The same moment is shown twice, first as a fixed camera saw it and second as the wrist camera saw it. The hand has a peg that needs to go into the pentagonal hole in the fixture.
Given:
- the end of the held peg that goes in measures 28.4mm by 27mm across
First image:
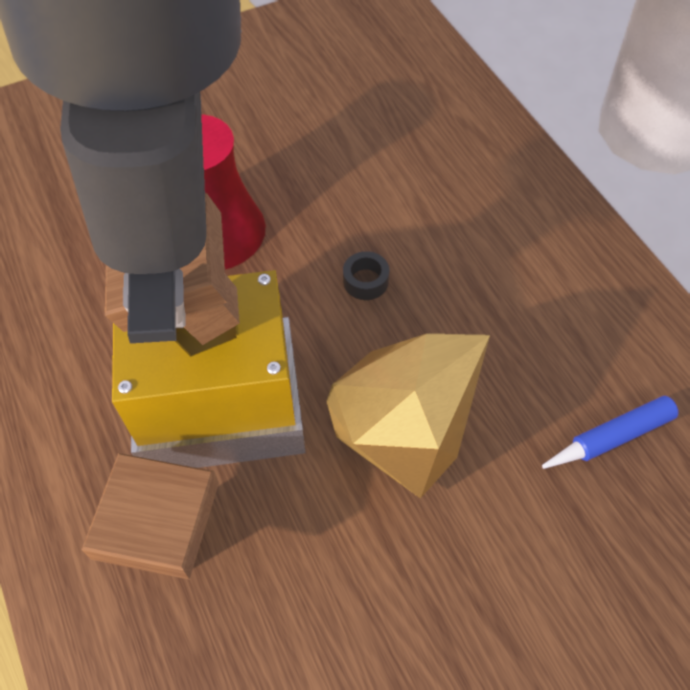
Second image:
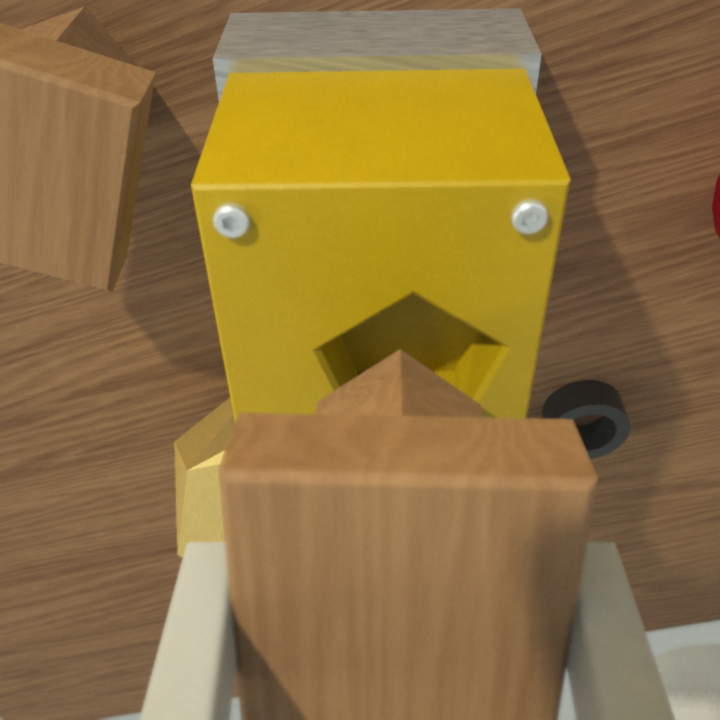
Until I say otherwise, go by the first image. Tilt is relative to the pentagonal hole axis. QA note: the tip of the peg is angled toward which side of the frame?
Right
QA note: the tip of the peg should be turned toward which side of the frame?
Left
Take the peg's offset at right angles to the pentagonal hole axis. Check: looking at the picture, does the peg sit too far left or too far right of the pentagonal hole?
Too far right
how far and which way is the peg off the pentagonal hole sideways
4.5 mm right
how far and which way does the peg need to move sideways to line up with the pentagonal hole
4.5 mm left
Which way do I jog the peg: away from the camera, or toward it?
away
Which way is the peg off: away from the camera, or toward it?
toward
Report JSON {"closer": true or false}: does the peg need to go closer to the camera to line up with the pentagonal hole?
{"closer": false}
